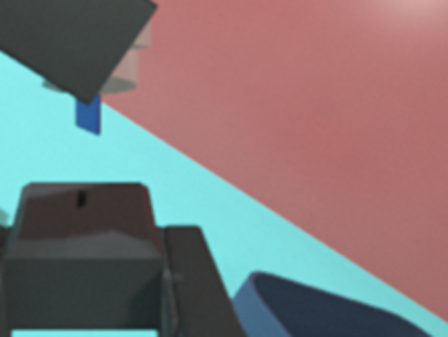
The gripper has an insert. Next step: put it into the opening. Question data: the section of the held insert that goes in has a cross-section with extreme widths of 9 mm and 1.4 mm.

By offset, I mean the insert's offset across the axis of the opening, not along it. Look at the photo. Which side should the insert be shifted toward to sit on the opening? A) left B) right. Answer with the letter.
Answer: A
